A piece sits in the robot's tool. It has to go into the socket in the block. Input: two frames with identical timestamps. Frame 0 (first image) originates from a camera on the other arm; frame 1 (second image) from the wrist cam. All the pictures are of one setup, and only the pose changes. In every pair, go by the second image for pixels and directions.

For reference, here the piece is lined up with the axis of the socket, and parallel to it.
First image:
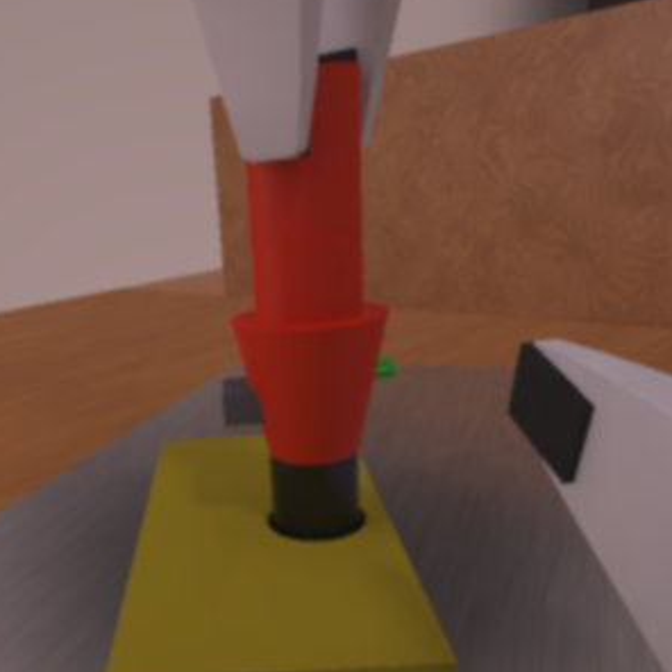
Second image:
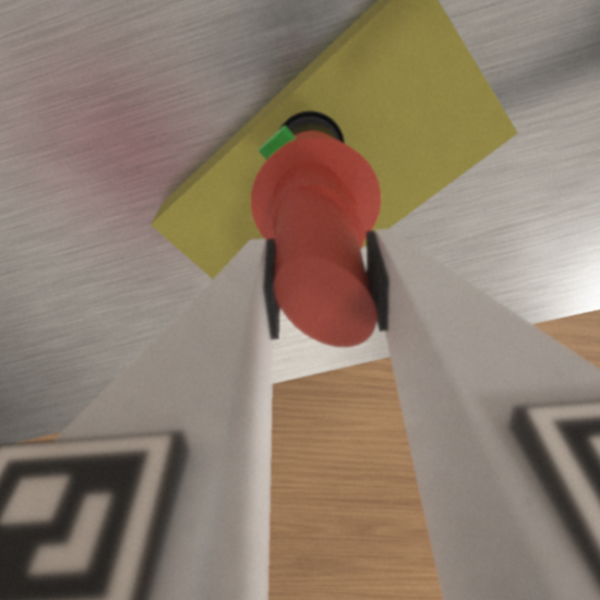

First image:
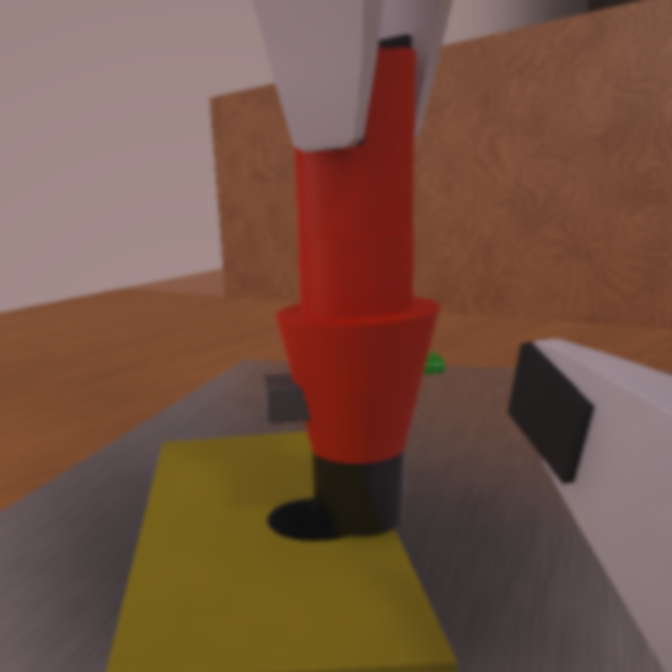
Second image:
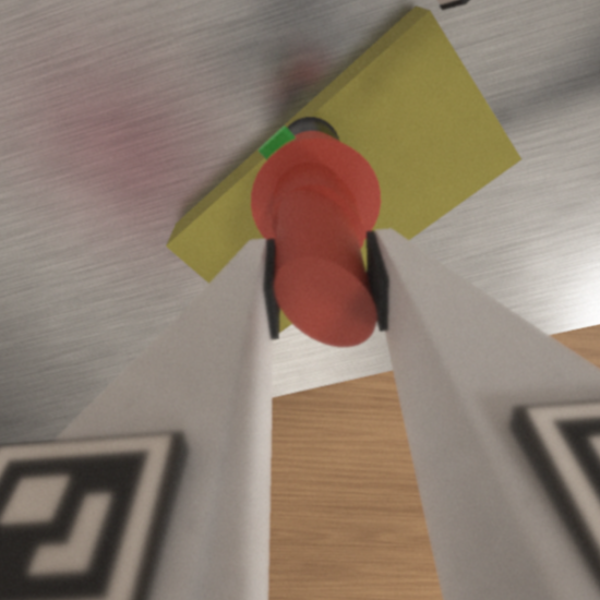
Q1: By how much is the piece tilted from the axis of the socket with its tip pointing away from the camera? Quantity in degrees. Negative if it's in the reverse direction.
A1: 0
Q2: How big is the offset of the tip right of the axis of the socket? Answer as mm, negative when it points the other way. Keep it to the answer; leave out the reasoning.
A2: -3
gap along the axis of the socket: 1 mm

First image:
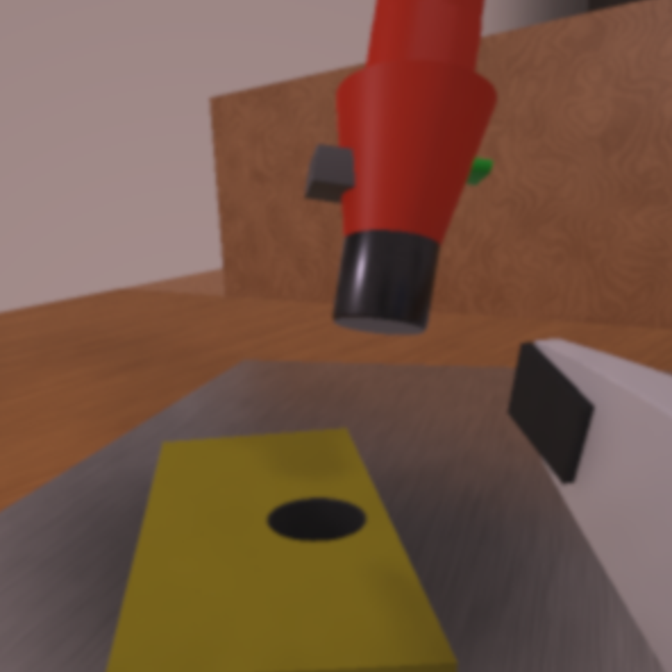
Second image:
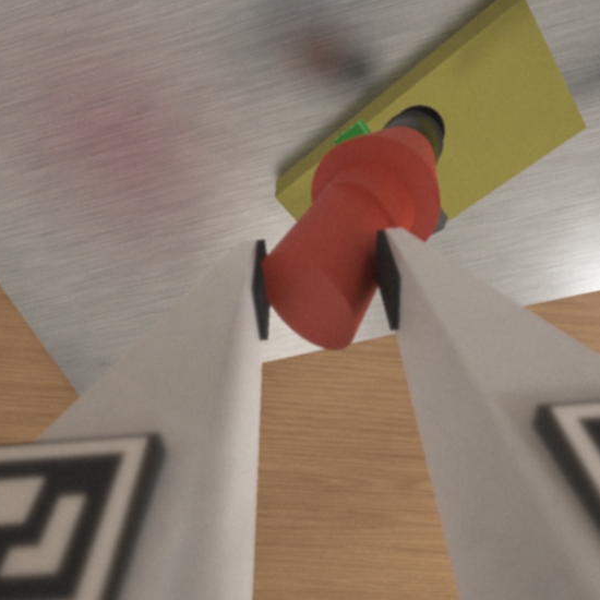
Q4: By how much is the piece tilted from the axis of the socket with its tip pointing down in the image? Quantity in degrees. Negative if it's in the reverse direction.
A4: -2
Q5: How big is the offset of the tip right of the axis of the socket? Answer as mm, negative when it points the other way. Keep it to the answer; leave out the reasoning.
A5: -12
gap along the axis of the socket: 46 mm

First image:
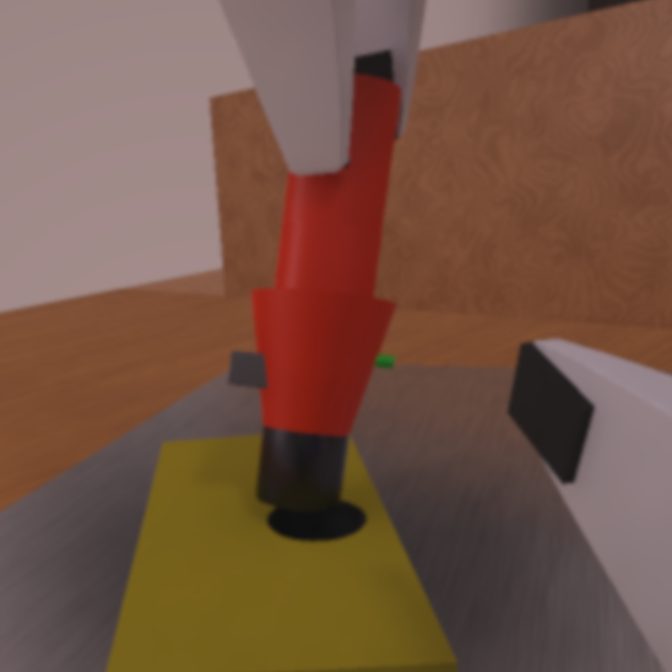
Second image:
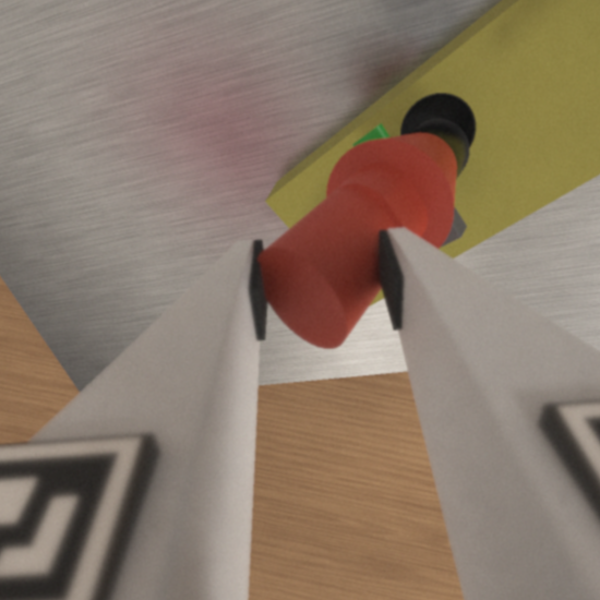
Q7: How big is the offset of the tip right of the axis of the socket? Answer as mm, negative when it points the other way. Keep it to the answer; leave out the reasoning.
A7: -1
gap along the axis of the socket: 3 mm
